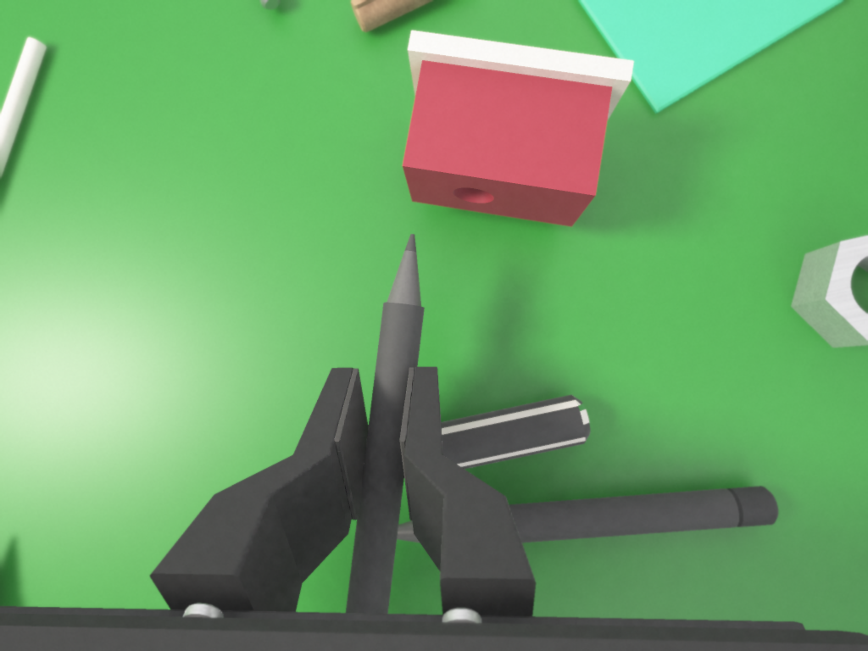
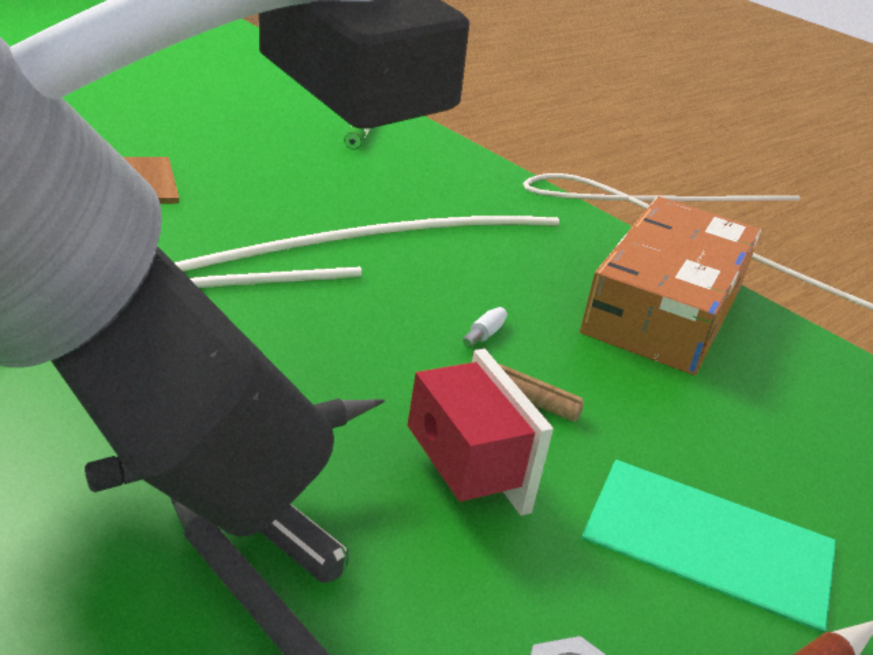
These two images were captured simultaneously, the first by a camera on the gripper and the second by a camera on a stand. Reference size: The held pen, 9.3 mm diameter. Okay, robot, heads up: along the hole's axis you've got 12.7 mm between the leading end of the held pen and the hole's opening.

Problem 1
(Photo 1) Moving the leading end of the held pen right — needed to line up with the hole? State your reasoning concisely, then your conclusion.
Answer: Leading end at (412, 234), hole at (473, 195)
Gap along the axis ≈ 12.7 mm
Pushed straight in, it lands at (422, 180)
Its miss has a component of 52.7 px left
Scale that way ≈ 4.32 px/mm
Offset = 52.7 / 4.32 = 12.2 mm
=> yes

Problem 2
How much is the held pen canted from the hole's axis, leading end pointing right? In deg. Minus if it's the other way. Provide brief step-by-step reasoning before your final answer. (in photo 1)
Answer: Leading end at (412, 234)
50 mm back along its center line: (385, 456)
If it were straight, that would be at (371, 456)
The difference has a component of 13.2 px right
At about 4.55 px/mm, that's 13.2 / 4.55 = 2.9 mm
Its tail end leans asin(2.9 / 50) = 3° that way, so its leading end points left
=> -3

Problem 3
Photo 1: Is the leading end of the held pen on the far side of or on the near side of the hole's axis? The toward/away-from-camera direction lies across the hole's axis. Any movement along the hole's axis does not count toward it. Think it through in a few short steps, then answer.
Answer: Photo 1: leading end at (412, 234), hole at (473, 195)
Photo 2: leading end at (384, 400), hole at (430, 426)
Let g be the gap along the axis, d the offset away from photo 1's camera, and s the offset to the right in photo 1
s ≈ -12.2 mm
In photo 1 it looks 10.5 mm out along the axis: 0.95 g + 0.32 d + 0.02 s = 10.5
In photo 2 it looks -11.6 mm across the axis (down is positive): 0.68 d + 0.73 s = -11.6
Solving: g = 12.6 mm, d = -4.0 mm
=> near side

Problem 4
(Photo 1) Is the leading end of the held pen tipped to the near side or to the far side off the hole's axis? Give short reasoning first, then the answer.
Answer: Leading end at (412, 234)
50 mm back along its center line: (385, 456)
If it were straight, that would be at (371, 456)
The difference has a component of 1.8 px to the far side
At about 0.82 px/mm, that's 1.8 / 0.82 = 2.2 mm
Its tail end leans asin(2.2 / 50) = 3° that way, so its leading end points to the near side
=> near side
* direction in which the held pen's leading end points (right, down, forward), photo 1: [0.12, -0.99, 0.04]
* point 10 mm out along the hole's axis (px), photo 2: (404, 431)
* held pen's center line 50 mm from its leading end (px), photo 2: (244, 437)
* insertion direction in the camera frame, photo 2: [0.89, -0.13, 0.44]
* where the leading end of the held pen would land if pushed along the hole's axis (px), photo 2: (417, 394)

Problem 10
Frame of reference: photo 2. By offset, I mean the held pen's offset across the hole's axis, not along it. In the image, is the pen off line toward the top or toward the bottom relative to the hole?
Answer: Toward the top

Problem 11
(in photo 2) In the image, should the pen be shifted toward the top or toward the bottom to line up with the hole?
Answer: Toward the bottom
